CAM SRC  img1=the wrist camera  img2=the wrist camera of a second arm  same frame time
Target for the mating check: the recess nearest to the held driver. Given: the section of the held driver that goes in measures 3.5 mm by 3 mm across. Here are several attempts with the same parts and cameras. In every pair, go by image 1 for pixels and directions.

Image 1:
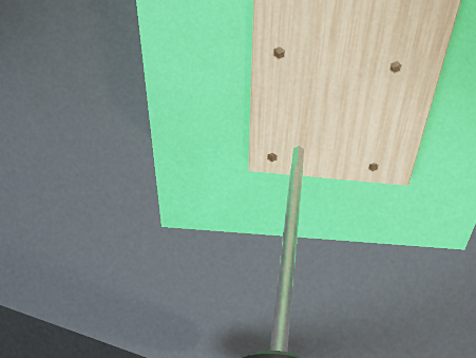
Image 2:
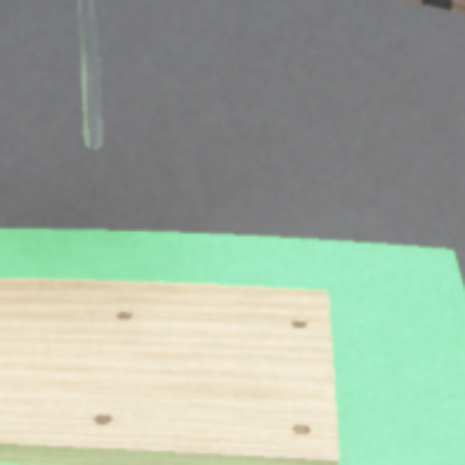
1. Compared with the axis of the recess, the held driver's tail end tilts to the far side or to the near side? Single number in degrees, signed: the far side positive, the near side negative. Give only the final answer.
0

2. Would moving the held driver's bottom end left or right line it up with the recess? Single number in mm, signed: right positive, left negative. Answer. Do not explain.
-7

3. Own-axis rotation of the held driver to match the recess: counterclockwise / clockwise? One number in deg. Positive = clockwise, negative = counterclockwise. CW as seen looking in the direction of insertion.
4

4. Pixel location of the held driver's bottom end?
x=298, y=150

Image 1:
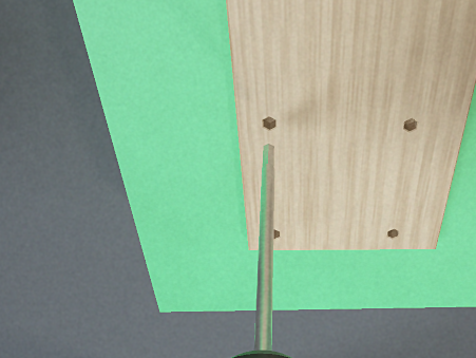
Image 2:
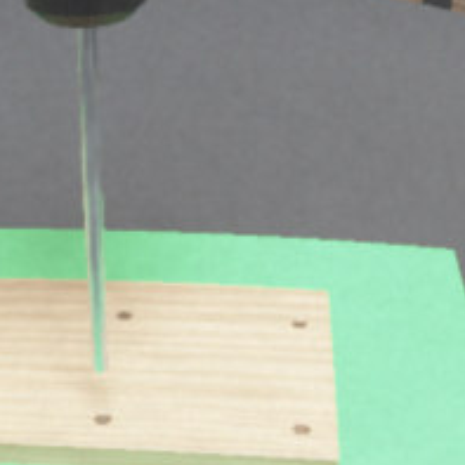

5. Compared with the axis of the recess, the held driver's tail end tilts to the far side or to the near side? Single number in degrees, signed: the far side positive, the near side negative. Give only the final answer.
0

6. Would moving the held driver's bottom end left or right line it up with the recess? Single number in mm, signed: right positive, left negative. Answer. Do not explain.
0

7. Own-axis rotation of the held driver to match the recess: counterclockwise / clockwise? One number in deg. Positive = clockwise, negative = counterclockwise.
0

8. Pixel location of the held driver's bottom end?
x=268, y=148

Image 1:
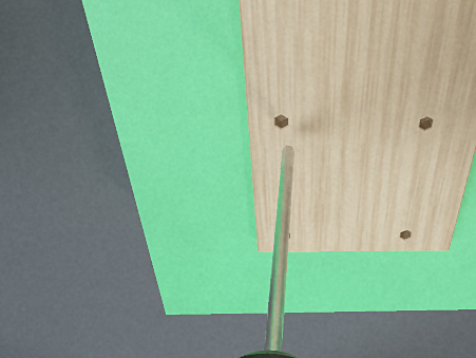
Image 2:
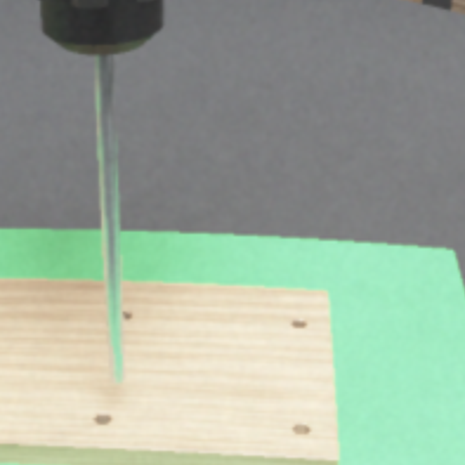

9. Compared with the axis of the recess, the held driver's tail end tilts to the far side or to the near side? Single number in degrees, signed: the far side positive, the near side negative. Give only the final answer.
0

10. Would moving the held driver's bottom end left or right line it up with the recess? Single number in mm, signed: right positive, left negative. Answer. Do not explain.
-2

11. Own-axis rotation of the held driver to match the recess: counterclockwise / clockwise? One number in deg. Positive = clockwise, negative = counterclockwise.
20

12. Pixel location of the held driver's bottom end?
x=288, y=150

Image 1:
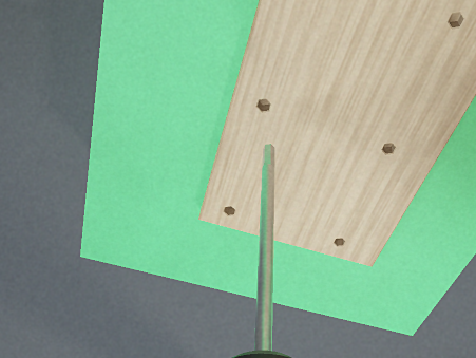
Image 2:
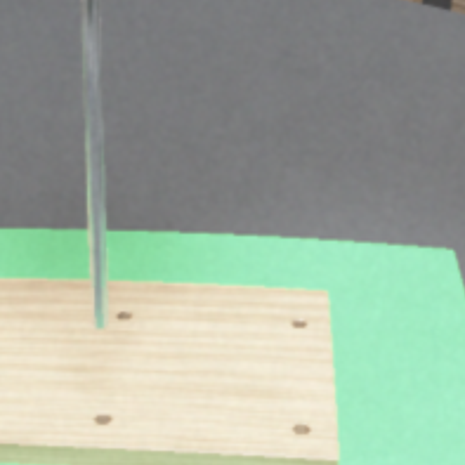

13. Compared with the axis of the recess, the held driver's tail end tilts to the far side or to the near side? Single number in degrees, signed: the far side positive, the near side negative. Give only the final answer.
0

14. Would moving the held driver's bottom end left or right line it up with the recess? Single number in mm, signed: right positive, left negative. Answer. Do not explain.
-3

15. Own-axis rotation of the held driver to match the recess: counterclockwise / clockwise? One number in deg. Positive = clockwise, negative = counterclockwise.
-2

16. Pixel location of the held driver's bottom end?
x=269, y=148
